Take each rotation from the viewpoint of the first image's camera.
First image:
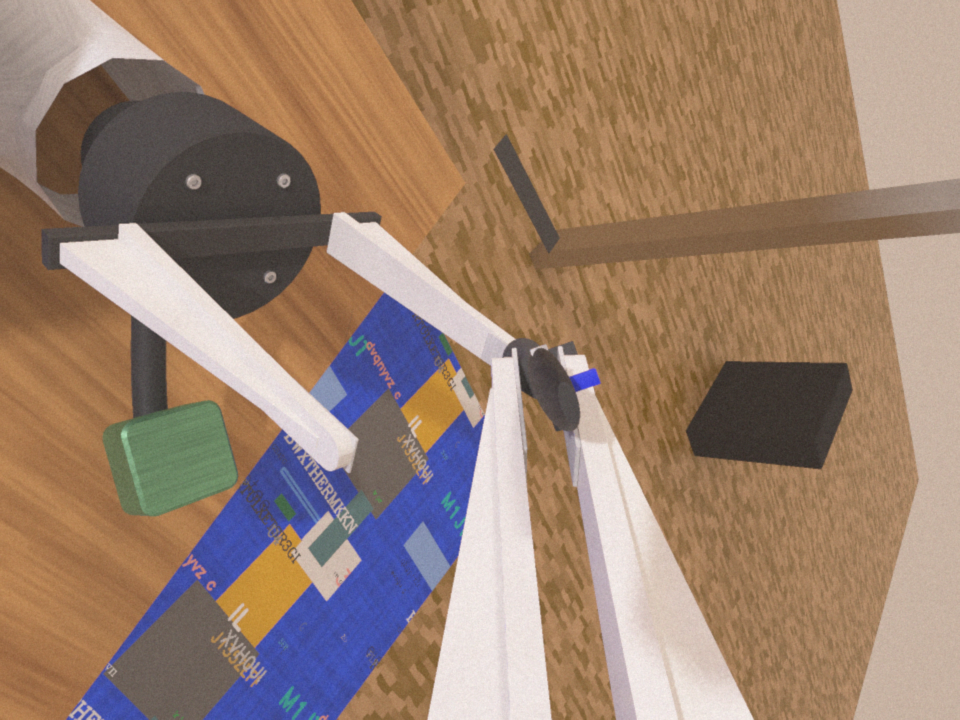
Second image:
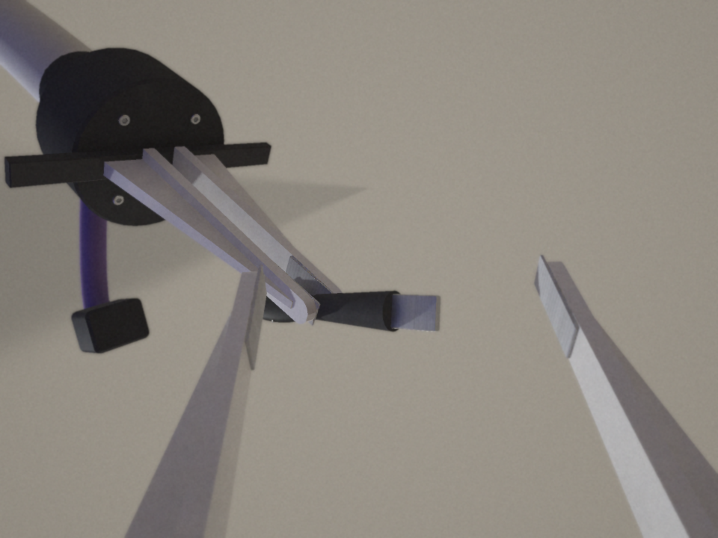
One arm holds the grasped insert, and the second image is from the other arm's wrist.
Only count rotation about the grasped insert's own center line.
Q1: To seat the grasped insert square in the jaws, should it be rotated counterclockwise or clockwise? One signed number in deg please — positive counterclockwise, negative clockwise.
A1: -17
